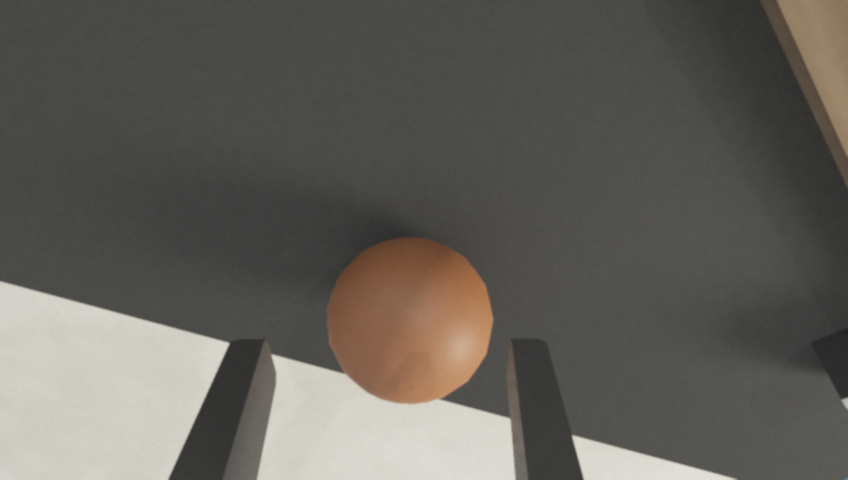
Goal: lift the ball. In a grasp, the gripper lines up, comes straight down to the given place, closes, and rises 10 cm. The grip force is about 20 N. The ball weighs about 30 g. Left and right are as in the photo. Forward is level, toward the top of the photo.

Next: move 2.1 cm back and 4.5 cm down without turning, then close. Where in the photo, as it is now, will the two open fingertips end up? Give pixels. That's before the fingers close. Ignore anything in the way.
[318, 267] and [486, 266]

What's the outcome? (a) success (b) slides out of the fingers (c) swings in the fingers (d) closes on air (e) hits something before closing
b
